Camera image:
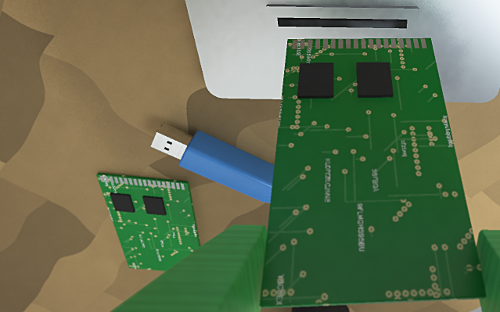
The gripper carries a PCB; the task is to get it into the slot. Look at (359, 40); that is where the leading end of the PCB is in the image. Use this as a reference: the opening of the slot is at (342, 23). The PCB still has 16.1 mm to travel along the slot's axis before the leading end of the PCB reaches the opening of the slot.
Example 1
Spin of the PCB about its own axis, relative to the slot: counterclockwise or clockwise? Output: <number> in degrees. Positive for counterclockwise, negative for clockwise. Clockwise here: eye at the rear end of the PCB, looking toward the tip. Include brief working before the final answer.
Across its tip, its midline runs from (288, 40) to (430, 39)
Matched to the slot, that would run from (288, 41) to (430, 38)
So it's rolled about 1° clockwise
So: -1
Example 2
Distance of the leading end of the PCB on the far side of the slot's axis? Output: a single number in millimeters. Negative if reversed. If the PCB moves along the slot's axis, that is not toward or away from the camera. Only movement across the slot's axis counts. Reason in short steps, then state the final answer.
Tip at (359, 40), slot at (342, 23)
Gap along the axis ≈ 16.1 mm
Pushed straight in, it lands at (361, 19)
Its miss has a component of 6.1 px to the near side
Scale that way ≈ 3.17 px/mm
Offset = 6.1 / 3.17 = 1.9 mm
So: -1.9
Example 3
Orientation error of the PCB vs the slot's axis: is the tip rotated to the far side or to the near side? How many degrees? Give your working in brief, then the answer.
If it were straight, the PCB would be seen about 22° from end-on
It's seen about 42° from end-on
Its rear end leans 42 - 22 = 20° to the far side, so its tip points to the near side
So: 20° to the near side
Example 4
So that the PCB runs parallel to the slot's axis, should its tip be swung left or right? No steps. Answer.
Right
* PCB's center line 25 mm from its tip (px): (364, 114)
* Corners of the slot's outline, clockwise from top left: (277, 17), (407, 19), (406, 28), (278, 26)
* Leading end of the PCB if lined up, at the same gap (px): (338, 43)
